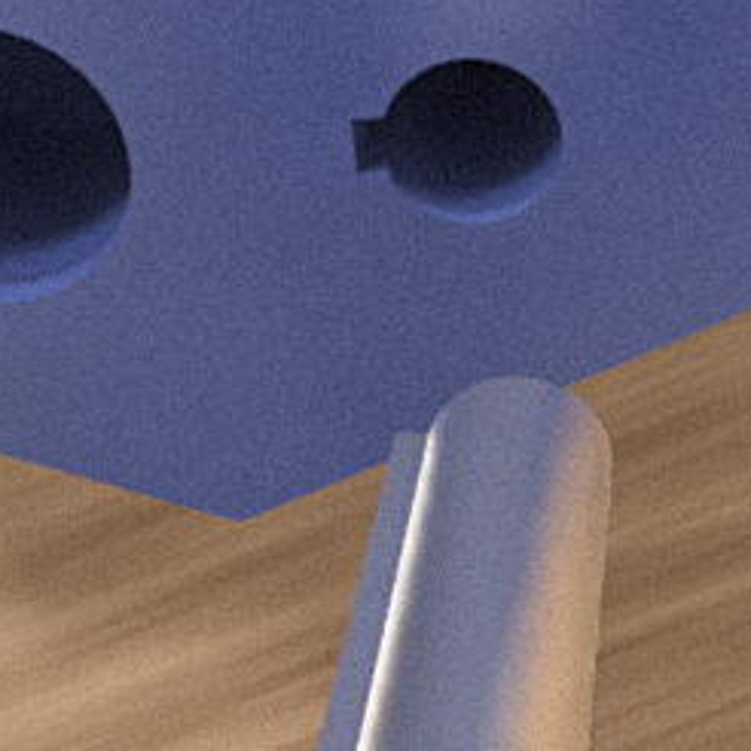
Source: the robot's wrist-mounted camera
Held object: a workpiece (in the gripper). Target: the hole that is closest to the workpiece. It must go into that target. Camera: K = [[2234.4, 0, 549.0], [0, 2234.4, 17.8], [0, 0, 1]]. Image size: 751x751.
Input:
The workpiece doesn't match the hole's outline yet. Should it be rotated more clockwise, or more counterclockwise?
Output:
It should be rotated more counterclockwise.
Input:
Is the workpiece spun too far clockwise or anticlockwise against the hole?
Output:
clockwise
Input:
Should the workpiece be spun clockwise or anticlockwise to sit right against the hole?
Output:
anticlockwise
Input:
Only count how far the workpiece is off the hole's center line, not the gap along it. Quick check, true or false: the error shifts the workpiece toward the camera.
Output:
False
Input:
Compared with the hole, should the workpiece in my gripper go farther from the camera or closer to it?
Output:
It should go closer to the camera.
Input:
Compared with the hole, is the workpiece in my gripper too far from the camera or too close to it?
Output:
It's too far from the camera.
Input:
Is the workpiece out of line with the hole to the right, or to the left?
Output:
right
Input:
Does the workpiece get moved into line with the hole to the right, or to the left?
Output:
left
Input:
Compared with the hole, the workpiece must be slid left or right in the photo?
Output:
Left
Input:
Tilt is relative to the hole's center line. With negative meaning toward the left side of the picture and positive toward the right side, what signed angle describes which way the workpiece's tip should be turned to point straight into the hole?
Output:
-5°
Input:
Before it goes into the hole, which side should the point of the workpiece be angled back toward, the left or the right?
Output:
It should be angled back toward the left.
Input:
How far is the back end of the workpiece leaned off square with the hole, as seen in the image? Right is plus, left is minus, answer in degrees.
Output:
-5°
